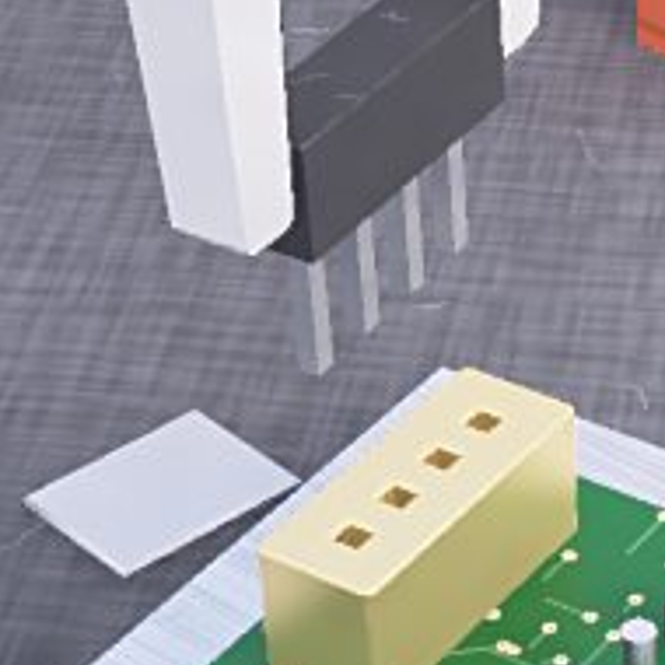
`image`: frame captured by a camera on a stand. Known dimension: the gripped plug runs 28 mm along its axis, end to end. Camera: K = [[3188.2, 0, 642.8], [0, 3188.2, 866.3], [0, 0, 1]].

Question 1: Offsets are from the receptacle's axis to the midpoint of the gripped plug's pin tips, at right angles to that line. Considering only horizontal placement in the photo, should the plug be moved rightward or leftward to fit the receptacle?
It should be moved rightward.

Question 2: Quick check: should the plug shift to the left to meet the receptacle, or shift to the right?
It should shift to the right.

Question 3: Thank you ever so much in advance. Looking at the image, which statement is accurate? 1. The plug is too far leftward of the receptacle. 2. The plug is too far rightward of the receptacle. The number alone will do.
1

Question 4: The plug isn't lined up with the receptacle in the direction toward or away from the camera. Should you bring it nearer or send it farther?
Farther

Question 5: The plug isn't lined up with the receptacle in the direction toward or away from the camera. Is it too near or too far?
Too near
